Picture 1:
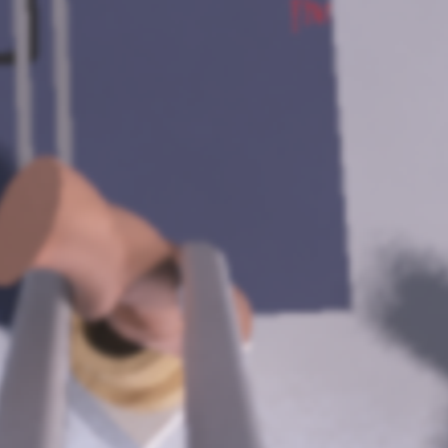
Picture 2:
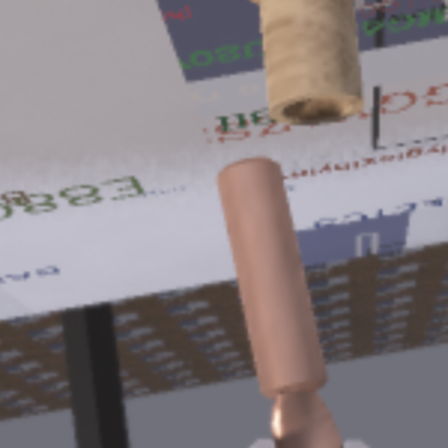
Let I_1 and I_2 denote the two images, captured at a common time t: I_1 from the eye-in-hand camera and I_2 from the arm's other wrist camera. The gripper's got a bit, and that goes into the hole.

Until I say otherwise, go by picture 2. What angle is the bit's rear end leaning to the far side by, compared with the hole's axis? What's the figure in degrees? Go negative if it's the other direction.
-1

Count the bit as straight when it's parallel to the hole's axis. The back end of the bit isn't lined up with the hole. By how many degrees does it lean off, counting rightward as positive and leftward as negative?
+7°

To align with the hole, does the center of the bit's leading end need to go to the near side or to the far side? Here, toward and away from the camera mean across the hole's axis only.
Far side

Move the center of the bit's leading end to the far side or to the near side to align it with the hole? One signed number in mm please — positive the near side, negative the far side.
-2.0

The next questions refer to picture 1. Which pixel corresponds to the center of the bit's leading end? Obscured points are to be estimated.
(210, 323)

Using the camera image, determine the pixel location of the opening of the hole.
(118, 313)

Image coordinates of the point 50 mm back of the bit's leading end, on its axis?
(102, 263)

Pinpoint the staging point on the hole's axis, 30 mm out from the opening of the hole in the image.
(88, 276)

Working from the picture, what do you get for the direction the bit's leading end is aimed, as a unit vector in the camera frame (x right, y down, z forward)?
[0.22, 0.26, 0.94]

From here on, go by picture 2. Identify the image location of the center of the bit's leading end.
(246, 166)

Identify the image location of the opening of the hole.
(316, 110)

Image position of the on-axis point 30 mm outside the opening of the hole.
(336, 315)

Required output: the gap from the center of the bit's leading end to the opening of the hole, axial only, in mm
8.0 mm

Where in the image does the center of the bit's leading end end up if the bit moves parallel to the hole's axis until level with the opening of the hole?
(242, 111)

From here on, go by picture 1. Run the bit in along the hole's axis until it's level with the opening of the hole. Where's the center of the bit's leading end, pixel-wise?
(213, 331)

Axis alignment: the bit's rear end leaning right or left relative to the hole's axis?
Left
